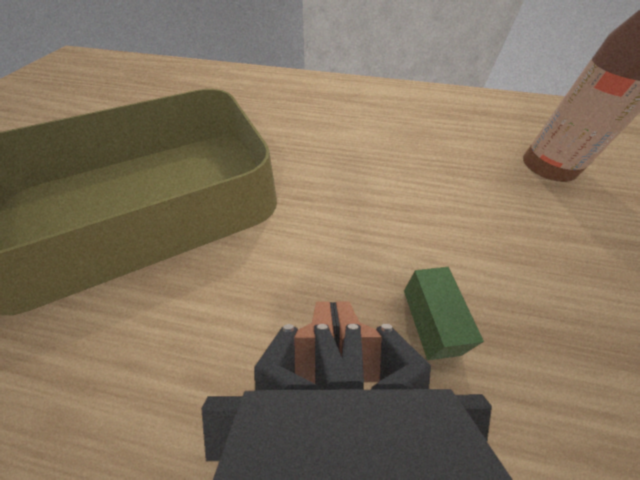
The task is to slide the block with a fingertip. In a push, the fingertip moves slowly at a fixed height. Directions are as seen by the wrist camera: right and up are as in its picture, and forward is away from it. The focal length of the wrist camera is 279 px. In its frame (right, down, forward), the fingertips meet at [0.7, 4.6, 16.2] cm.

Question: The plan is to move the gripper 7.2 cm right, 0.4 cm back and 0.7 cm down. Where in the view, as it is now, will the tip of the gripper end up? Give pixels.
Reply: [461, 334]

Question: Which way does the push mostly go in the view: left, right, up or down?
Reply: right

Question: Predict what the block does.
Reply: It slides, and turns counterclockwise by about 45° (seen from above).

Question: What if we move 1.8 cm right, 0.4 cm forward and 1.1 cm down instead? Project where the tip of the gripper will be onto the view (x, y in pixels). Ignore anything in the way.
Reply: [363, 336]

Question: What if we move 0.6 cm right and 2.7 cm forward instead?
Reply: [339, 308]
